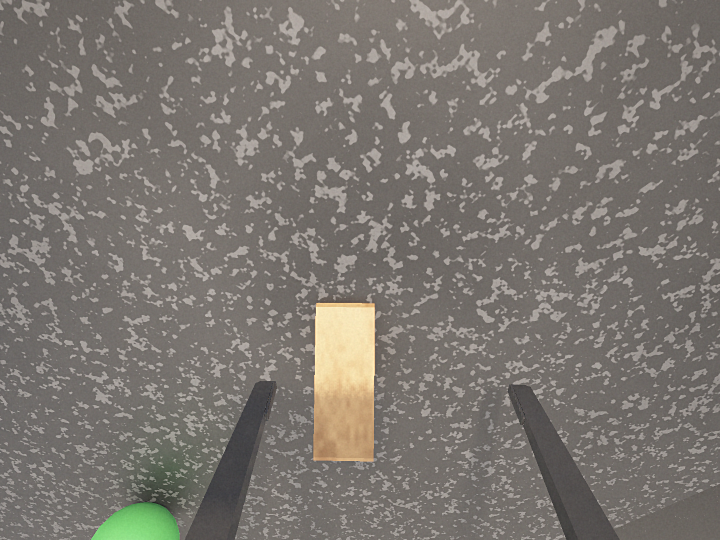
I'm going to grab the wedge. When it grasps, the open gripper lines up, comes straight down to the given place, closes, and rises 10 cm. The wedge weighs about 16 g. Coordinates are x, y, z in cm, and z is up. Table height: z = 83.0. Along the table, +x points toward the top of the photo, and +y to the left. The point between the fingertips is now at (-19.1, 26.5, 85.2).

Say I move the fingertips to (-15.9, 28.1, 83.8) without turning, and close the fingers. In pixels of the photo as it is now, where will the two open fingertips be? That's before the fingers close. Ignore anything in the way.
(236, 300) and (472, 303)

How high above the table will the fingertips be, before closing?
0.8 cm

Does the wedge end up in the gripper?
No.
